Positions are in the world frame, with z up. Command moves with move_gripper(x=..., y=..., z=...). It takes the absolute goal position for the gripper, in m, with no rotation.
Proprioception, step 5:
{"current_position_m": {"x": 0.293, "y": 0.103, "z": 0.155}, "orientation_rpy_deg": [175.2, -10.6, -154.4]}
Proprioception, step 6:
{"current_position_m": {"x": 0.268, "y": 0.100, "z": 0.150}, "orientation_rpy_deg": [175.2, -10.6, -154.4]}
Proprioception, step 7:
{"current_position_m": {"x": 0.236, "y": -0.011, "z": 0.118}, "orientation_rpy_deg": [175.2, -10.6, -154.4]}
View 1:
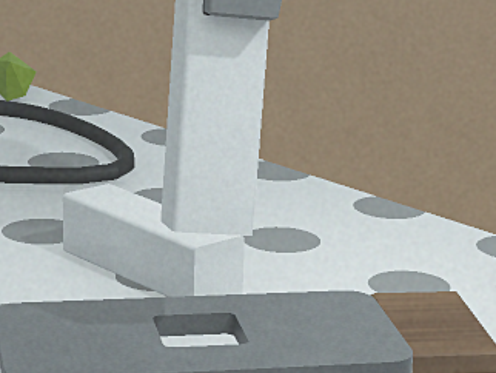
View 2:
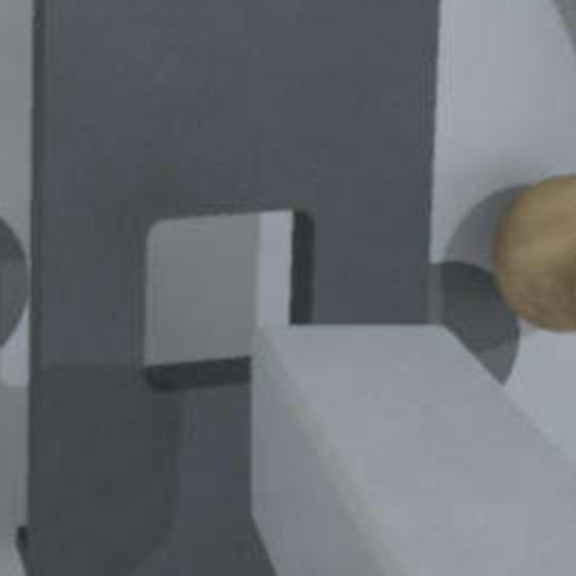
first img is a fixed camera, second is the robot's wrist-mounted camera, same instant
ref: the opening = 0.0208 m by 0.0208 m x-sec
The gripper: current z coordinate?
0.118 m
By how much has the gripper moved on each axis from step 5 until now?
{"x": -0.057, "y": -0.114, "z": -0.037}
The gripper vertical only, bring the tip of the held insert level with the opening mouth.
move_gripper(x=0.236, y=-0.011, z=0.091)
